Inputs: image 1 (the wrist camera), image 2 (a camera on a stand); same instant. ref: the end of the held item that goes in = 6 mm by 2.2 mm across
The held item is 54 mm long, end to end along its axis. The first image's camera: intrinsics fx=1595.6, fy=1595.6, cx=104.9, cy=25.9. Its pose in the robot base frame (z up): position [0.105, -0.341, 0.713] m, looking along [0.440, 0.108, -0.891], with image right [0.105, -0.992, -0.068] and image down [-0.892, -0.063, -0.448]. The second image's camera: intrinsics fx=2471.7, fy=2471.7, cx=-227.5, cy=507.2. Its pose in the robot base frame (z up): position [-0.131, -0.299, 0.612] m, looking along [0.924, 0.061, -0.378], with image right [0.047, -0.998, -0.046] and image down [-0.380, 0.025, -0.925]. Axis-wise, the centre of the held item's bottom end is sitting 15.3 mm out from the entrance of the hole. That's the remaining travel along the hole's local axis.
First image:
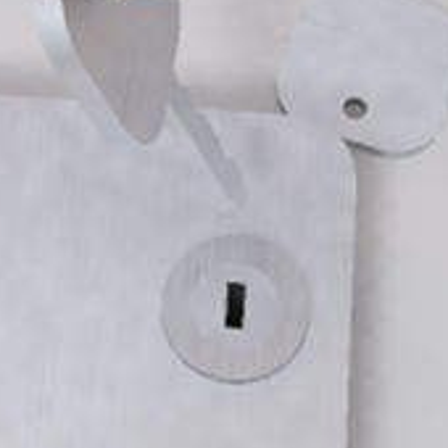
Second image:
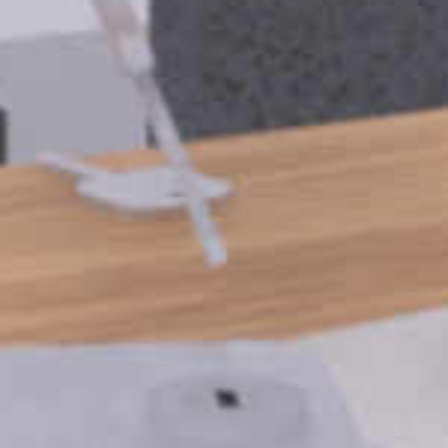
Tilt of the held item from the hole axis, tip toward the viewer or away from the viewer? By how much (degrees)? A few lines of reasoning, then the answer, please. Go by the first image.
Tip at (238, 202)
30 mm back along its center line: (147, 58)
If it were straight, that would be at (240, 109)
The difference has a component of 60.1 px away from the viewer
At about 7.98 px/mm, that's 60.1 / 7.98 = 7.5 mm
Its tail end leans asin(7.5 / 30) = 14° that way, so its tip points toward the viewer
=> Toward, 14 degrees

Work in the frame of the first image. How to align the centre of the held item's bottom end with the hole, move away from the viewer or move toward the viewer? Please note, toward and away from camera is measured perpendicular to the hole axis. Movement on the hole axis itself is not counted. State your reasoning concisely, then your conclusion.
The first image: tip at (238, 202), hole at (235, 305)
The second image: tip at (219, 262), hole at (227, 398)
Let g be the gap along the axis, d the offset away from the first image's camera, and s the offset to the right in the first image
s ≈ 0.2 mm
In the first image it looks 13.0 mm out along the axis: 0.29 g + 0.96 d = 13.0
In the second image it looks 17.4 mm out along the axis: 0.94 g + 0.33 d + 0.06 s = 17.4
Solving: g = 15.4 mm, d = 8.9 mm
=> Toward

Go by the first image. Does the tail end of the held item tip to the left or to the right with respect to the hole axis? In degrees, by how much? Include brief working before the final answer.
Tip at (238, 202)
30 mm back along its center line: (147, 58)
If it were straight, that would be at (240, 109)
The difference has a component of 95.0 px to the left
At about 8.77 px/mm, that's 95.0 / 8.77 = 10.8 mm
Its tail end leans asin(10.8 / 30) = 21° that way, so its tip points to the right
=> Left, 21 degrees

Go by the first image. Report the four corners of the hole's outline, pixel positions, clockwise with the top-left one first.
(227, 281), (246, 283), (243, 329), (223, 328)

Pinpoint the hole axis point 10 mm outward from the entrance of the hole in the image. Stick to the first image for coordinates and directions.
(235, 283)

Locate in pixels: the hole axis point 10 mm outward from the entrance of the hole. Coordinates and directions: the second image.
(229, 323)

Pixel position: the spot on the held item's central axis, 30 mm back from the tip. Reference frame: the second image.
(128, 45)

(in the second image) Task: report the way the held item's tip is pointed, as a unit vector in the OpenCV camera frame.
[0.40, 0.91, 0.10]

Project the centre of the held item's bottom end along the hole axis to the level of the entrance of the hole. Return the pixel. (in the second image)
(216, 375)

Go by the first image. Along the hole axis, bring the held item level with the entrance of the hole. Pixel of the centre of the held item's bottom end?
(237, 241)
